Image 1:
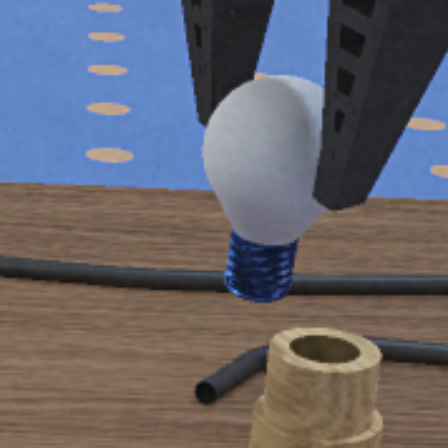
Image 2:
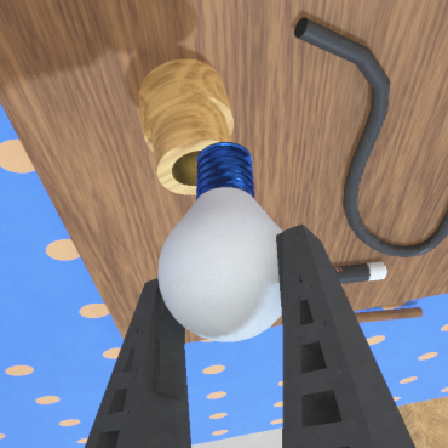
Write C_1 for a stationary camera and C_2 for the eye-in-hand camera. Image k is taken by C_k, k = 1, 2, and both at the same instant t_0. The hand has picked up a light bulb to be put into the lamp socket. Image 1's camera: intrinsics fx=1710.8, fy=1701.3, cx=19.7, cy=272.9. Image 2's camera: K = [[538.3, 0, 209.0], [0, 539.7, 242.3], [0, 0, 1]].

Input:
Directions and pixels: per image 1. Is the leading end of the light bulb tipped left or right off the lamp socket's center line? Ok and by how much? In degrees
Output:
Left, 3°
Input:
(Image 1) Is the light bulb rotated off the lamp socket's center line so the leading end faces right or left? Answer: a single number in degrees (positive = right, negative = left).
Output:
-3
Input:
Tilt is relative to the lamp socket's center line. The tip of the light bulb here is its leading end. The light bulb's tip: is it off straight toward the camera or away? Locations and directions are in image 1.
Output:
Away, by 10°.
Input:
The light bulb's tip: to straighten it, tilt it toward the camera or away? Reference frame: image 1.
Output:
Toward, by 10°.
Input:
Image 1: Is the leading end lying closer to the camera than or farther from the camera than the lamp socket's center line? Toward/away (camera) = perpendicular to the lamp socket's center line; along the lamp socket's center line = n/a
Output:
Farther
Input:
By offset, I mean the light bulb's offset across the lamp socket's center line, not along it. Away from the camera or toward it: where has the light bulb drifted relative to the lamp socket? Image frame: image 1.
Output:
Away from it
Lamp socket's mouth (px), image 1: (324, 349)
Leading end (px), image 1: (256, 286)
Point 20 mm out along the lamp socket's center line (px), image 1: (335, 258)
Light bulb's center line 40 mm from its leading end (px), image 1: (285, 112)
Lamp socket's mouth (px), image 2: (197, 168)
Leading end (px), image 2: (224, 159)
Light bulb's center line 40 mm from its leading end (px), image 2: (227, 308)
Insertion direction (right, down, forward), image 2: [-0.17, -0.82, 0.54]
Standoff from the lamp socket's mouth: 10.7 mm
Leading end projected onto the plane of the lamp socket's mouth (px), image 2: (216, 128)
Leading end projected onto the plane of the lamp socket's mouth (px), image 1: (252, 334)
